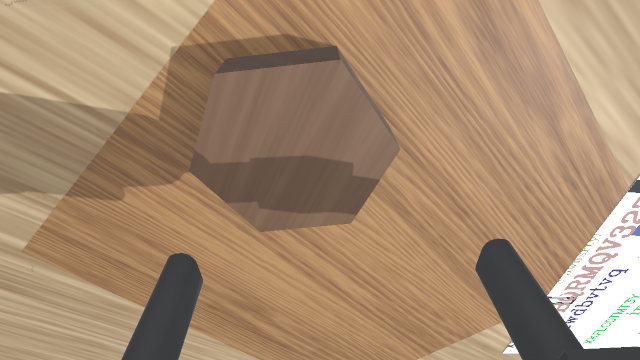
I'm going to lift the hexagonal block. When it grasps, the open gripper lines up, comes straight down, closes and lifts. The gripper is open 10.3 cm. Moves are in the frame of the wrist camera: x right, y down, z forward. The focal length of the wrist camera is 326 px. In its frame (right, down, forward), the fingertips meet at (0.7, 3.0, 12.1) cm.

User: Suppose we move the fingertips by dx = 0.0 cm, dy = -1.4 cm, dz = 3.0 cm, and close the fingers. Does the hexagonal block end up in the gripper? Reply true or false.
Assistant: false

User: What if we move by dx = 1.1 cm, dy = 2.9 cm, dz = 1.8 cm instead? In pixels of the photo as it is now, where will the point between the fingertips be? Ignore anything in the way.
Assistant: (361, 318)

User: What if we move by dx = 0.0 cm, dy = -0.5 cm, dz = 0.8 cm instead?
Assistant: (337, 245)

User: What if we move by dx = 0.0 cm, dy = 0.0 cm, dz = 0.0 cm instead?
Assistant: (339, 262)

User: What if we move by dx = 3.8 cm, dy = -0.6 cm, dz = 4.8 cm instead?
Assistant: (407, 226)

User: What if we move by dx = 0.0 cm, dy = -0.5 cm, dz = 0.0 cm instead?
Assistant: (339, 249)

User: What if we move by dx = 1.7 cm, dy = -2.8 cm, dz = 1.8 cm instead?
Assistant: (375, 186)

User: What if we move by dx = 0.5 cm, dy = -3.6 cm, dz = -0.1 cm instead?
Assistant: (352, 165)
